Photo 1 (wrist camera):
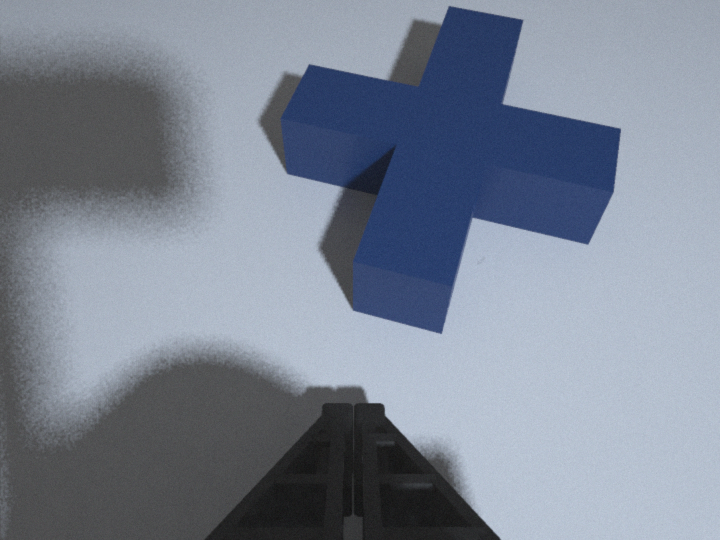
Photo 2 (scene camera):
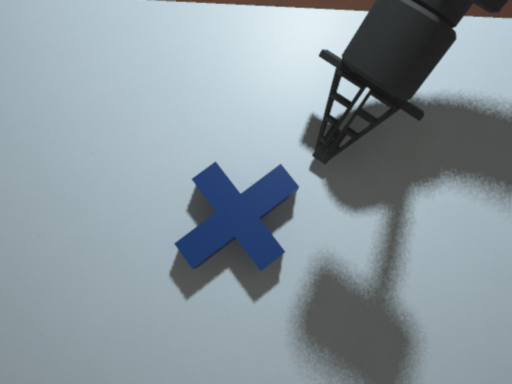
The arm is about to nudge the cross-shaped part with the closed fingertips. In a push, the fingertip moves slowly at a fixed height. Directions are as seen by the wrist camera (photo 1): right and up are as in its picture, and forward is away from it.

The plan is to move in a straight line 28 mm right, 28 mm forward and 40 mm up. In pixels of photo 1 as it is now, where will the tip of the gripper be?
(458, 245)

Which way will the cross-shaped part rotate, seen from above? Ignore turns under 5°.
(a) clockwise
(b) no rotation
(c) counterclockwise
c

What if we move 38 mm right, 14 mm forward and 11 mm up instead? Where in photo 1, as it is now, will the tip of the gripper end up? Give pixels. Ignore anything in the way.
(506, 361)

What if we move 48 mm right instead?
(562, 417)
